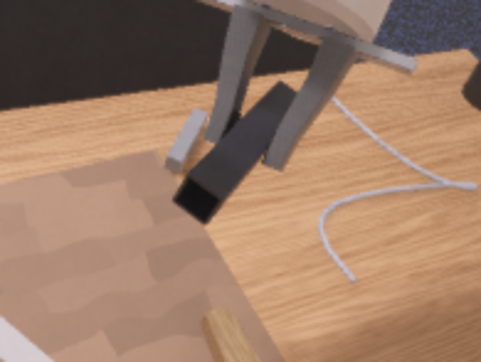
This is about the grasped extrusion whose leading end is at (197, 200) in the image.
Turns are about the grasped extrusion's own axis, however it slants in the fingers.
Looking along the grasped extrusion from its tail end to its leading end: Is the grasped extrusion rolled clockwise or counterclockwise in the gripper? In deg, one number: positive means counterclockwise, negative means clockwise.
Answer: 17
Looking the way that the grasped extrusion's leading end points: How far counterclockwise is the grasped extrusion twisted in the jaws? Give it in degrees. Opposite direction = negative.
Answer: 17
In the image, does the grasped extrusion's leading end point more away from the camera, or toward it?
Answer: toward
